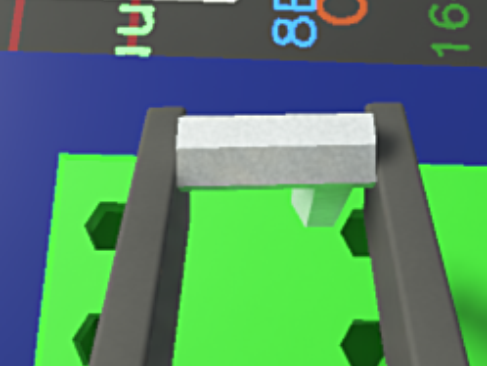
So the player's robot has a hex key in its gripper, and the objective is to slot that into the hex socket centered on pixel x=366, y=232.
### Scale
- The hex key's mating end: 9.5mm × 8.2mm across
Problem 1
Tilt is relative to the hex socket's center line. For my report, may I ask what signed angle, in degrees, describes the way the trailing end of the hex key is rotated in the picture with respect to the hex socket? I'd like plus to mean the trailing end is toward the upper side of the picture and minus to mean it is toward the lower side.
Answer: -3°

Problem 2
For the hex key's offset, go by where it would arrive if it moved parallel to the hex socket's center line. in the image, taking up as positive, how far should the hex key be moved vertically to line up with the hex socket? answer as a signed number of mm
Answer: -1 mm

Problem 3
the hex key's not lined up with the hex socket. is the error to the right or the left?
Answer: to the left

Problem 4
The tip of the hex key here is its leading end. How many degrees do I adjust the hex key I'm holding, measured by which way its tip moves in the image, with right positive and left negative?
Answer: -2°
